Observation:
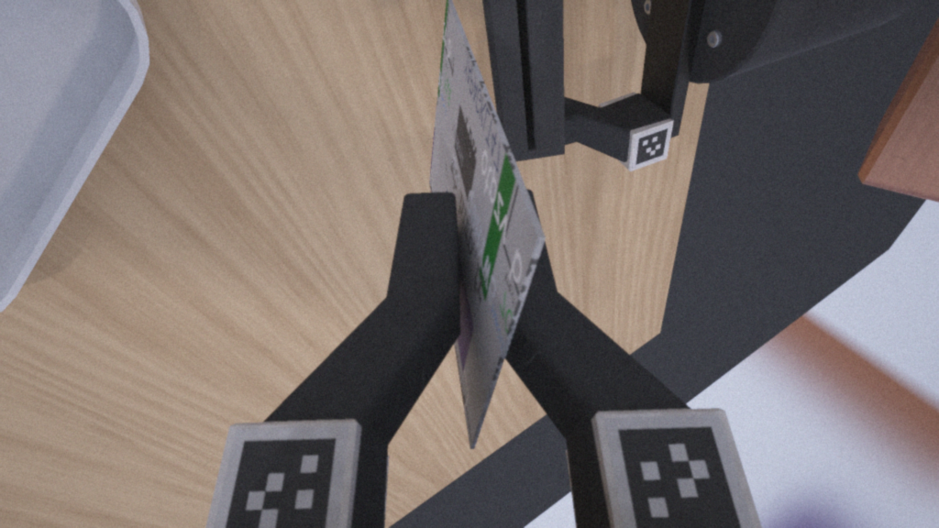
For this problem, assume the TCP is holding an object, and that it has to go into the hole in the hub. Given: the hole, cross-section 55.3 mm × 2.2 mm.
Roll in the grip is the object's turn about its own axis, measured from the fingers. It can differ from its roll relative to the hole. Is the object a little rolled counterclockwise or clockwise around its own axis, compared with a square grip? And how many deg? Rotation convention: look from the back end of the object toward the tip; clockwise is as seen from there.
clockwise, 9 degrees

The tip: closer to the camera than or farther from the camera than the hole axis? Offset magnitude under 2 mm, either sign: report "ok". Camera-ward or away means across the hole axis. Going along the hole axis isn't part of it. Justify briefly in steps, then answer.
Tip at (438, 102), hole at (525, 62)
Gap along the axis ≈ 1.9 mm
Pushed straight in, it lands at (438, 99)
Its miss has a component of 24.6 px farther from the camera
Scale that way ≈ 3.51 px/mm
Offset = 24.6 / 3.51 = 7.0 mm
Final answer: farther

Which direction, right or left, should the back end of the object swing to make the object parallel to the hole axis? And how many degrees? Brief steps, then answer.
Tip at (438, 102)
50 mm back along its center line: (463, 218)
If it were straight, that would be at (435, 225)
The difference has a component of 29.0 px right
At about 4.88 px/mm, that's 29.0 / 4.88 = 5.9 mm
Its back end leans asin(5.9 / 50) = 7° that way, so its tip points left
Final answer: left, 7 degrees

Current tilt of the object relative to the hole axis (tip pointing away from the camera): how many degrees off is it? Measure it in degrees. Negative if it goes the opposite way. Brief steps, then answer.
If it were straight, the object would be seen about 28° from end-on
It's seen about 27° from end-on
Its back end leans 28 - 27 = 1° closer to the camera, so its tip points farther from the camera
Final answer: 1

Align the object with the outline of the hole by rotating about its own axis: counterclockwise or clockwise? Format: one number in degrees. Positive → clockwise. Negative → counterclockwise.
-17

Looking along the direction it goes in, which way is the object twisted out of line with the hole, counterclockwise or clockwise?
It's twisted 17° clockwise out of line.

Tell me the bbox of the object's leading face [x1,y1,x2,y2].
[429, 1, 449, 179]

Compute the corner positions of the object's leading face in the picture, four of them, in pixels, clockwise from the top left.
(445, 1), (449, 1), (432, 179), (429, 179)

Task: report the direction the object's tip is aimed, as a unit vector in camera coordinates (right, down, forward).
[-0.15, -0.71, 0.69]

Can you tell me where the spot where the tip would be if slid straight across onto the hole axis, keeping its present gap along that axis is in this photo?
(526, 65)

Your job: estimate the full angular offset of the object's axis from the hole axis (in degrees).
7 degrees
